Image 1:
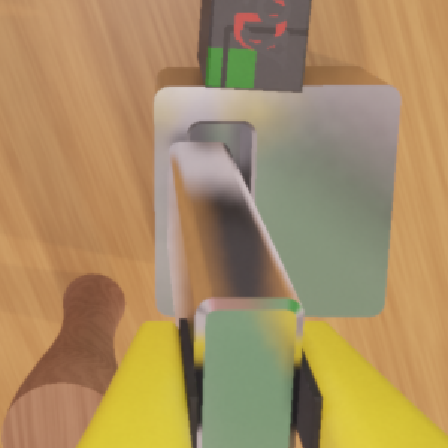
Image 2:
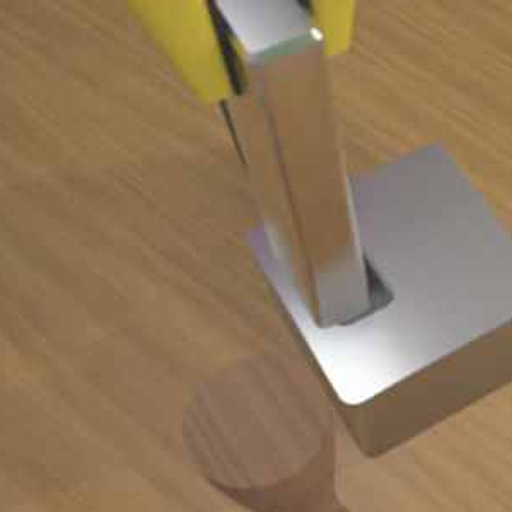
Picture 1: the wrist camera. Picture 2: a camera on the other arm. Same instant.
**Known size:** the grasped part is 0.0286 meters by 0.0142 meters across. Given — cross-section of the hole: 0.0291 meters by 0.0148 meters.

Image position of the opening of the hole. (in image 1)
[220, 184]

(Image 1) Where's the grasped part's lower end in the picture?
[197, 199]

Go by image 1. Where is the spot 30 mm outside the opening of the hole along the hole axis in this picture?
[229, 225]

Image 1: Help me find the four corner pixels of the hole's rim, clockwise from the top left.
[190, 125], [253, 124], [250, 240], [189, 240]

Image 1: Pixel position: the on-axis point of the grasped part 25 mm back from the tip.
[206, 236]

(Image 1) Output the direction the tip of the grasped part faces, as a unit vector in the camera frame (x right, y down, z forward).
[0.00, -0.28, 0.96]

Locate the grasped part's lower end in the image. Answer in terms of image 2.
[321, 278]

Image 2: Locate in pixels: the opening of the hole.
[339, 270]

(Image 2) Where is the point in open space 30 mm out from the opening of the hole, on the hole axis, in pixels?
[317, 195]

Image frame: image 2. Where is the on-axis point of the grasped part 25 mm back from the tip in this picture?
[305, 215]

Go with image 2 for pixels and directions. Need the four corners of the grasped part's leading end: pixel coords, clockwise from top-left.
[276, 250], [320, 231], [367, 307], [322, 329]

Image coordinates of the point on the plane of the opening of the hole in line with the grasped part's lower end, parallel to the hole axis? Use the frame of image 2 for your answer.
[324, 287]

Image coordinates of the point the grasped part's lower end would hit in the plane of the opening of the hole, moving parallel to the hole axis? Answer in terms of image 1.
[197, 194]

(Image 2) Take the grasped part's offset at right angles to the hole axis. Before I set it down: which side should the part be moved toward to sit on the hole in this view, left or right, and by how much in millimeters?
Right, 4.9 millimeters

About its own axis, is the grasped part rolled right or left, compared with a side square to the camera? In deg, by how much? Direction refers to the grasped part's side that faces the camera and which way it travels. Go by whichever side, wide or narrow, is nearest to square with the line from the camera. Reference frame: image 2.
14° right

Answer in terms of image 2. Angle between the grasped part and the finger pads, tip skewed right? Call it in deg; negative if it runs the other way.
0

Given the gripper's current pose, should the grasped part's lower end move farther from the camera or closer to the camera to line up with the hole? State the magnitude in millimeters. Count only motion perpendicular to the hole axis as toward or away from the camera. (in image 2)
3.7 mm farther

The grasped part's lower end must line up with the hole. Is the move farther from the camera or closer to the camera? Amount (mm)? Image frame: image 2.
3.7 mm farther

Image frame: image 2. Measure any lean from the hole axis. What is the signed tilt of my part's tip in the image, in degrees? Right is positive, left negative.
-2°

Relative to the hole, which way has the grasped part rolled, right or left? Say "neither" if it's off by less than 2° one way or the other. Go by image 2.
neither

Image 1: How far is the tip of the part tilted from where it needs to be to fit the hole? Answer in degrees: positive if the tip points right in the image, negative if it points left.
-2°

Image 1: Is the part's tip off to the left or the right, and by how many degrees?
The left, 2°
